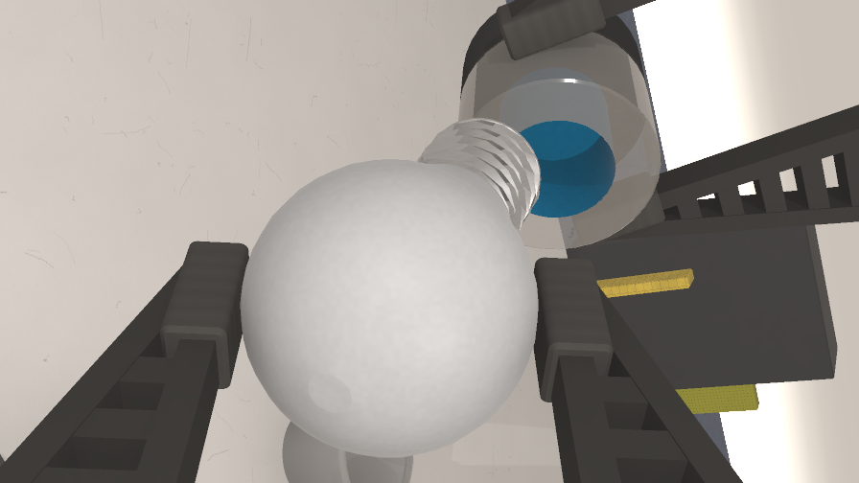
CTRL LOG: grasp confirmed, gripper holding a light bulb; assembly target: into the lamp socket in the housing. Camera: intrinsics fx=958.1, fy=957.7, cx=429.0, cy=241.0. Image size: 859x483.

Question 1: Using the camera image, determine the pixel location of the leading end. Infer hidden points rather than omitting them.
(484, 171)

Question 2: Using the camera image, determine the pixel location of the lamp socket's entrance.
(556, 170)

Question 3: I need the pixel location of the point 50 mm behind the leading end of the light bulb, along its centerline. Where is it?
(340, 377)

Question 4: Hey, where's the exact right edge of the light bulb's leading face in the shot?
(538, 176)

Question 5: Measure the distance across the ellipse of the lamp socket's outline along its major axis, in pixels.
117 px

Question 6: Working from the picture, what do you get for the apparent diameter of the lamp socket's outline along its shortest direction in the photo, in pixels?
96 px

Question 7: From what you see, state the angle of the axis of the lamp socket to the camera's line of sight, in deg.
34°

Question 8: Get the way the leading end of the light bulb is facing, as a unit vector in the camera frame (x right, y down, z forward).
[0.33, -0.46, 0.82]

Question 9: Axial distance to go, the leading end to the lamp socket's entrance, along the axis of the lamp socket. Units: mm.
14.6 mm

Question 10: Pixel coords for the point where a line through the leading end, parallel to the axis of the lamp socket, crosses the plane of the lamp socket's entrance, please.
(487, 117)

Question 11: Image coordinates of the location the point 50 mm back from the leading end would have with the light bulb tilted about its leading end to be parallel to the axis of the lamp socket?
(471, 452)

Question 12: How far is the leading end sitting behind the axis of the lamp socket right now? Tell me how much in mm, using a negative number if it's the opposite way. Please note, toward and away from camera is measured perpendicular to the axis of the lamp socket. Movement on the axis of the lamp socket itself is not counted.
-10.0

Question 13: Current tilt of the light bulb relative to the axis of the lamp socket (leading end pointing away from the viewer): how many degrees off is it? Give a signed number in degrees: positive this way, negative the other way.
10

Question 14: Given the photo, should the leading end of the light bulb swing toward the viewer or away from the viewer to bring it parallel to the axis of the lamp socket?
Toward
